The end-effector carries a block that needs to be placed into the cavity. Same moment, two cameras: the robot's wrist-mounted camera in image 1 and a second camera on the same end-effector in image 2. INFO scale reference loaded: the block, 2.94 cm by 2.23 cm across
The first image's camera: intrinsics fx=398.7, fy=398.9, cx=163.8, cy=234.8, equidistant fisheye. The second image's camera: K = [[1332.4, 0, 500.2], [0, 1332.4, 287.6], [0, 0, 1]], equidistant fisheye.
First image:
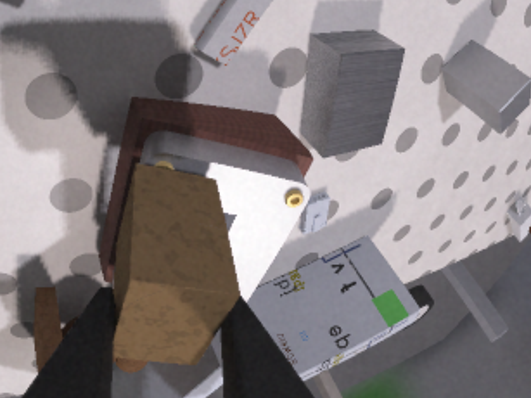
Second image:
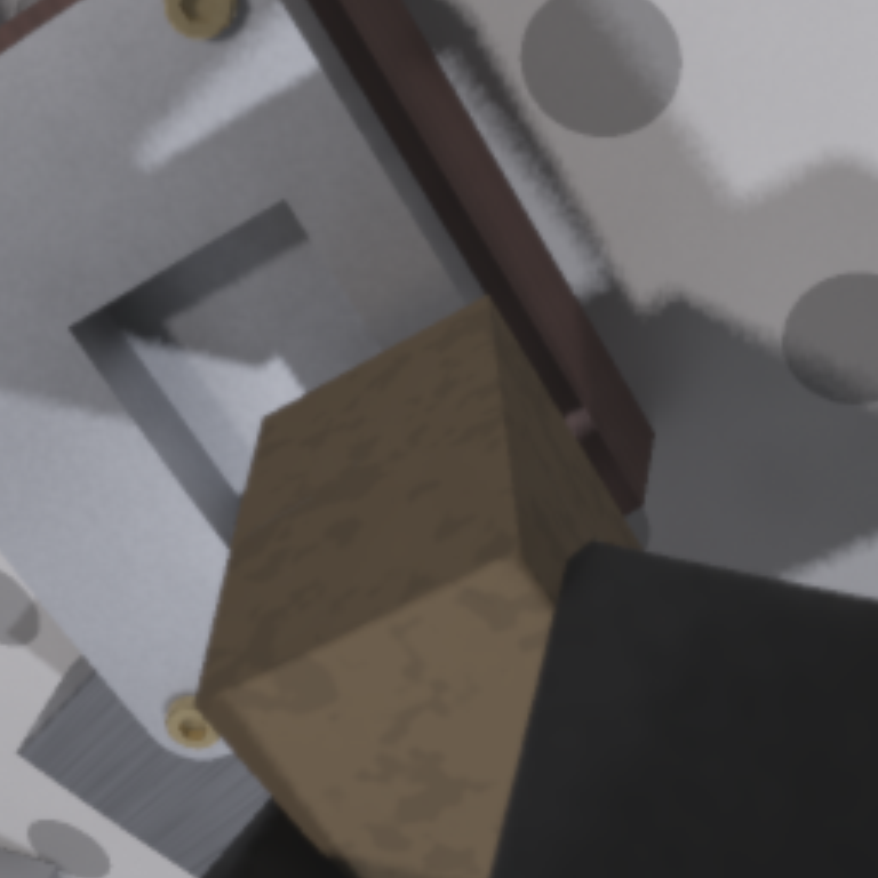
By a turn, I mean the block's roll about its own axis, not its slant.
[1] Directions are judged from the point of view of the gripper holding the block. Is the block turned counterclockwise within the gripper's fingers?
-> No

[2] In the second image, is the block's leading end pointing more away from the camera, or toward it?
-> Away

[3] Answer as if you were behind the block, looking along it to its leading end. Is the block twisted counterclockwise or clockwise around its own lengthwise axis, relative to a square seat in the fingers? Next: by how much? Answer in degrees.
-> 14° clockwise
